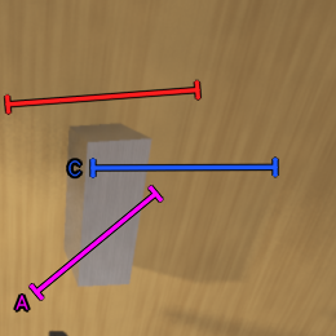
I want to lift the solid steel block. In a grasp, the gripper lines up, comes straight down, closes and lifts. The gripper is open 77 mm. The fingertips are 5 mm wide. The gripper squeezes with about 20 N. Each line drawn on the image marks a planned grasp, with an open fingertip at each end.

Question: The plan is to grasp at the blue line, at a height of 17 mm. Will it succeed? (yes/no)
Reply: no
